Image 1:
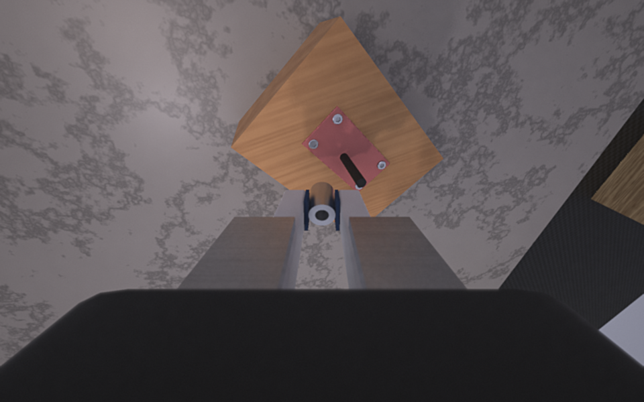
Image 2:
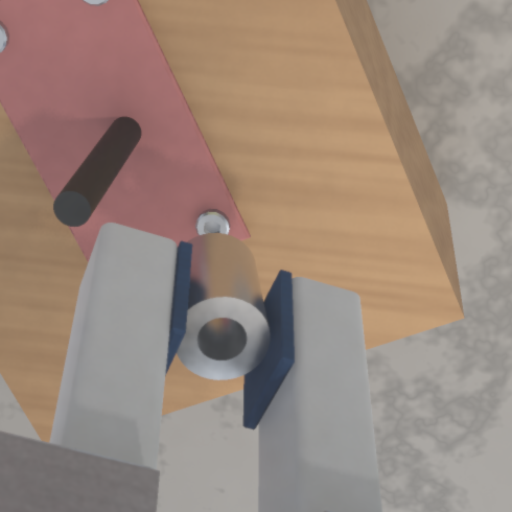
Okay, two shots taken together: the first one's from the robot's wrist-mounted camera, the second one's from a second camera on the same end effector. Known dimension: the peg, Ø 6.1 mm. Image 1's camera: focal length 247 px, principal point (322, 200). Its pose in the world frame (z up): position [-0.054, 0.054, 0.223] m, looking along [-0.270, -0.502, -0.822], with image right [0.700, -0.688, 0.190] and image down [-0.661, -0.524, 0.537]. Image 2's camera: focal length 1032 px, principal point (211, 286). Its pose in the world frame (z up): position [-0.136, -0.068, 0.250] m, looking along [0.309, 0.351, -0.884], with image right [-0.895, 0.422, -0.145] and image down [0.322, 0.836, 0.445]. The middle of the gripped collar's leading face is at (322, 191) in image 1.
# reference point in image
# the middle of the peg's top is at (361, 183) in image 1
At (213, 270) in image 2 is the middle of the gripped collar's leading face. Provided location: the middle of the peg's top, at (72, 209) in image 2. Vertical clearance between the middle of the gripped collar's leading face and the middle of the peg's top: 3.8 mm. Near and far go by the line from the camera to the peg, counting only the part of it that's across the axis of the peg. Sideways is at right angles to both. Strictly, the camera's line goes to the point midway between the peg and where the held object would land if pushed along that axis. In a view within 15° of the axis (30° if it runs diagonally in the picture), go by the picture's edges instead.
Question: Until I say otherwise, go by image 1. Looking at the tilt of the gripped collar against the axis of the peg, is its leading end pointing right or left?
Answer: Right

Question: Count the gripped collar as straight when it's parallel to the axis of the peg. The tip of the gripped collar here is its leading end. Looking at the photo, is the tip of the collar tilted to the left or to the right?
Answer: To the right.
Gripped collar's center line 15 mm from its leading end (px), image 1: (322, 207)
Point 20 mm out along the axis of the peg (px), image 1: (373, 201)
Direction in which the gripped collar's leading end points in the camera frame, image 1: [0.00, -0.59, 0.81]
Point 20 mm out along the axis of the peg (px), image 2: (34, 262)
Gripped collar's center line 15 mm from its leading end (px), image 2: (219, 317)
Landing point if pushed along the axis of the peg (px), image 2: (217, 260)
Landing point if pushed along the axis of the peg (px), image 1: (320, 188)
